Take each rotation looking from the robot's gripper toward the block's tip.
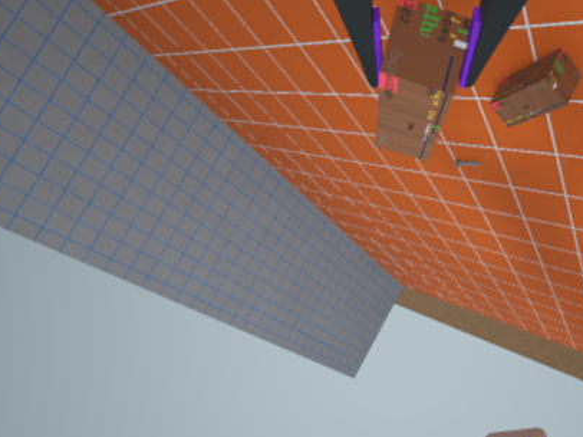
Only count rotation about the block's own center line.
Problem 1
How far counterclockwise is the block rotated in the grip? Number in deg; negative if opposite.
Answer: -15
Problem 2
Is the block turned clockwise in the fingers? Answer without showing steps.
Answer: yes
